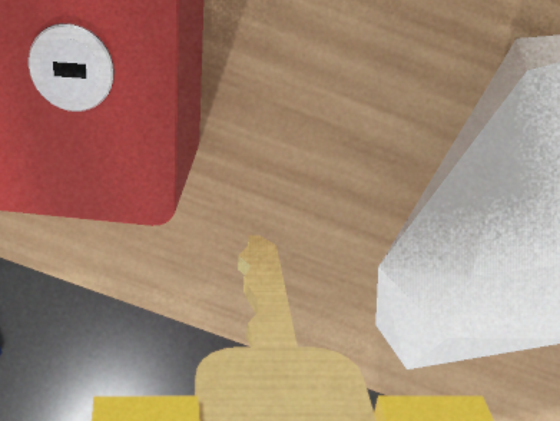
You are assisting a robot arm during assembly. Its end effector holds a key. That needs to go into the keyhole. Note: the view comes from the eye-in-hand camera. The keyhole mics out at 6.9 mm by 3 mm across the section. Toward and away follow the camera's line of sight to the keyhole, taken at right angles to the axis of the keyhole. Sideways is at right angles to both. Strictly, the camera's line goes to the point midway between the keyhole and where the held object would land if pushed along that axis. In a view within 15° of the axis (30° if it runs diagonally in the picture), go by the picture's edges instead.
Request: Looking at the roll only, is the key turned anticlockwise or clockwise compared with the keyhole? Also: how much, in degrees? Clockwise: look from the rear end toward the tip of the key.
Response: 0°
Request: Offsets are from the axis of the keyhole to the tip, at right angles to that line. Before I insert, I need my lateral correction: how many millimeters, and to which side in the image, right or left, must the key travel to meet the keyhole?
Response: 43.0 mm, left
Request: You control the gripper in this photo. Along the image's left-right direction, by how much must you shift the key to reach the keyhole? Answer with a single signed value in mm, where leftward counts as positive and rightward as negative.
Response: +43.0 mm
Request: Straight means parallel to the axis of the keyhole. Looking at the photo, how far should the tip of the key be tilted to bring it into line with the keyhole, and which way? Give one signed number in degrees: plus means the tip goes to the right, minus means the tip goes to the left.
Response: 10°
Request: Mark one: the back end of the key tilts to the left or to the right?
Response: right
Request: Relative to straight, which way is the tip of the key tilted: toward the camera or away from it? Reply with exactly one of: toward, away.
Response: away
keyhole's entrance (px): (69,70)
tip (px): (254,242)
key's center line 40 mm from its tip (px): (282,410)
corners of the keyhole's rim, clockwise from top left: (52,61), (86,63), (86,78), (53,76)
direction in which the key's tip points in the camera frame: [0.00, -0.63, 0.78]
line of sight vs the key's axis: 32°
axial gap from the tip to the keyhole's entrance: 0.0386 m
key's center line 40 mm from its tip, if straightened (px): (221,407)
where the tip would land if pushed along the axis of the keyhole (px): (273,142)
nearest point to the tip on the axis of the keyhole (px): (4,155)
